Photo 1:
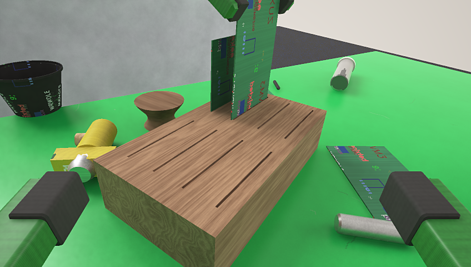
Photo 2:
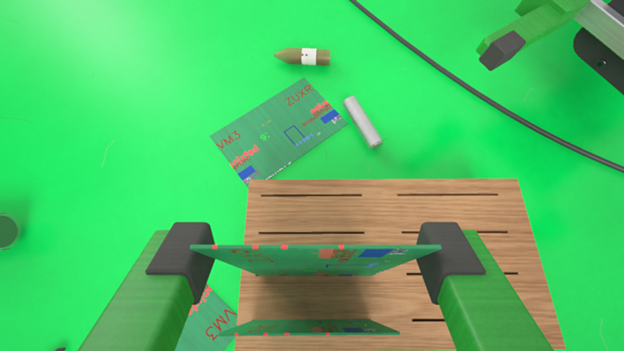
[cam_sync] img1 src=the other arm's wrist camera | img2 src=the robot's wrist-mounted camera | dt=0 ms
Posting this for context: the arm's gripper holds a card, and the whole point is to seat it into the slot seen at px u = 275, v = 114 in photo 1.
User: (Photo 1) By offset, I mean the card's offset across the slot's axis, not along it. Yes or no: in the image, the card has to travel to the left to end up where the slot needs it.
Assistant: No

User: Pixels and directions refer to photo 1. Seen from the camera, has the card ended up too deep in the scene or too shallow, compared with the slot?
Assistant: Too deep

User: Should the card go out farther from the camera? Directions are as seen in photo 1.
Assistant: No

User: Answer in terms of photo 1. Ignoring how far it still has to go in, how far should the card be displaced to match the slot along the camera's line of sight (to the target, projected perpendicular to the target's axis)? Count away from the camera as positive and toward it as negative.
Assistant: -7.0 mm
